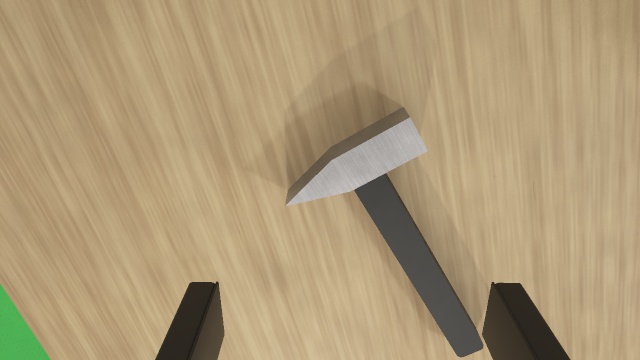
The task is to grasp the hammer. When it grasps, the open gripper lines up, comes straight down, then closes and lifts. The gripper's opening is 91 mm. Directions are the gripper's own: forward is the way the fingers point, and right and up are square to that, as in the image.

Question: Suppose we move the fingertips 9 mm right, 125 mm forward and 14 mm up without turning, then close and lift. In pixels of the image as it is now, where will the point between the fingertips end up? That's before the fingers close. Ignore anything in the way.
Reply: [356, 147]

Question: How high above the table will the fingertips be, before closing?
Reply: 9 mm

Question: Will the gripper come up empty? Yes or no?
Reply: No

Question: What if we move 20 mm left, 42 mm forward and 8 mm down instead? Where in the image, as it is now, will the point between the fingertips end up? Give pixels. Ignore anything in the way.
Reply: [302, 259]

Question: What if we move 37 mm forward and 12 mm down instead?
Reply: [347, 273]
